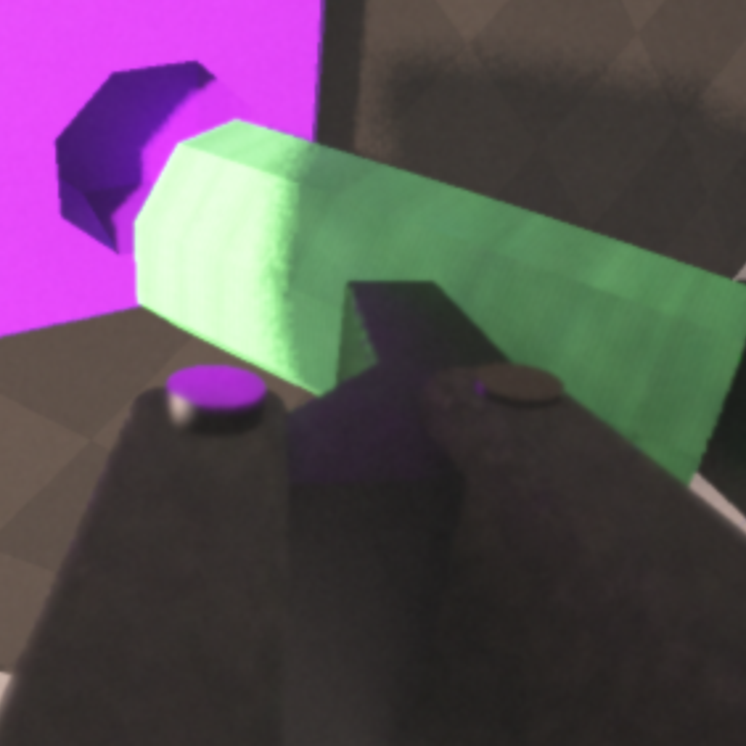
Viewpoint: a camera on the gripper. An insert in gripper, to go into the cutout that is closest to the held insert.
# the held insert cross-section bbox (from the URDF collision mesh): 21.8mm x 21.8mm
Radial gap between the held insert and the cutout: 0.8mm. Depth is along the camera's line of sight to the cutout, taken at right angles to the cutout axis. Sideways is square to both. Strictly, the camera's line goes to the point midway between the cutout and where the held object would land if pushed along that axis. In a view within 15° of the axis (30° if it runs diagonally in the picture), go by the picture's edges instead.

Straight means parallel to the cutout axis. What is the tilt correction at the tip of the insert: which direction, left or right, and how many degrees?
Right, 24°
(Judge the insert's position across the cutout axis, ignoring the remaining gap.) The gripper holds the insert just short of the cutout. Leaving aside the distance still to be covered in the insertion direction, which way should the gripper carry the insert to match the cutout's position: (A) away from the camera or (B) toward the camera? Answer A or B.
B
